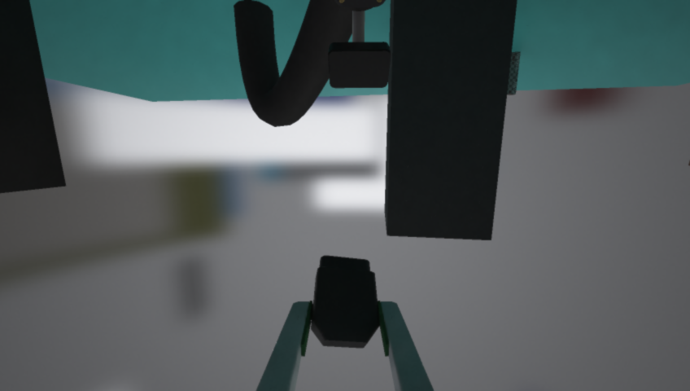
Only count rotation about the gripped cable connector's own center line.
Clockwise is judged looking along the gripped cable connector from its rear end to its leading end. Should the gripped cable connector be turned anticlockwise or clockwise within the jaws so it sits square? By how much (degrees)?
11° anticlockwise
